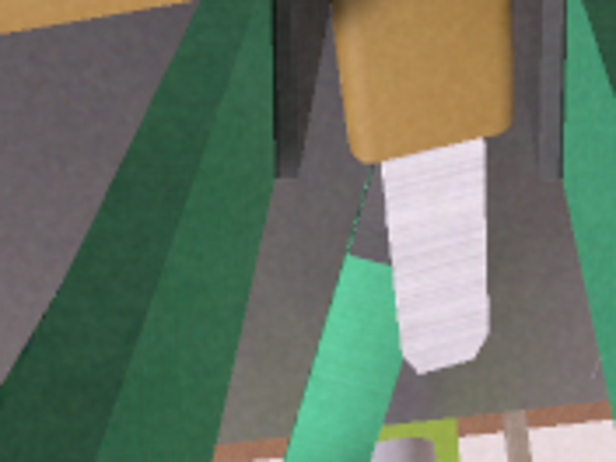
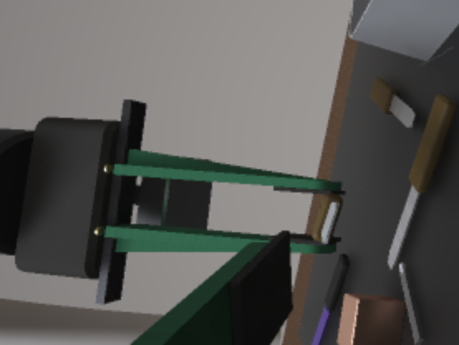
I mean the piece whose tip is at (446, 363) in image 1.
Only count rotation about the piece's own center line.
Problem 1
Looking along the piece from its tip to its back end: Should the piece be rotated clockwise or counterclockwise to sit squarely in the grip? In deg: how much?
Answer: 13 degrees counterclockwise

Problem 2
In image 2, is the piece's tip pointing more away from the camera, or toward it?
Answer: Toward

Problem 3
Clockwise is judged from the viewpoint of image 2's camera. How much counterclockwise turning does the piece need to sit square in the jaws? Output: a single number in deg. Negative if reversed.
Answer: 13
